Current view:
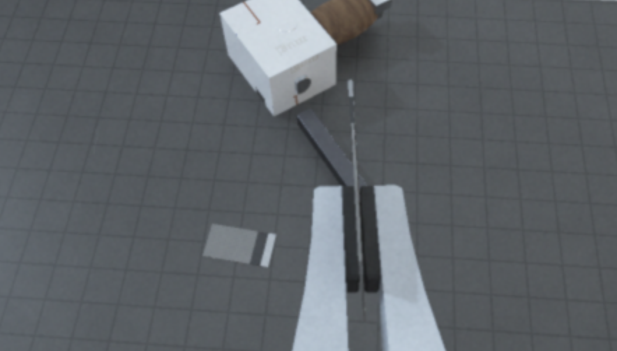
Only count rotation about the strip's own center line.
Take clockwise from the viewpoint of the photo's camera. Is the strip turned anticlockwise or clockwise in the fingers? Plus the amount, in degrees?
5° anticlockwise

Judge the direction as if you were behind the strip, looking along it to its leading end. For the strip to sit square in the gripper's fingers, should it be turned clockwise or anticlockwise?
Clockwise

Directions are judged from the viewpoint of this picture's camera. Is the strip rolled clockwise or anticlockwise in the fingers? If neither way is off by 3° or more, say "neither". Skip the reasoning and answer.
Anticlockwise

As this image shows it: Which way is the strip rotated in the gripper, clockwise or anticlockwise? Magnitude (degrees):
5° anticlockwise
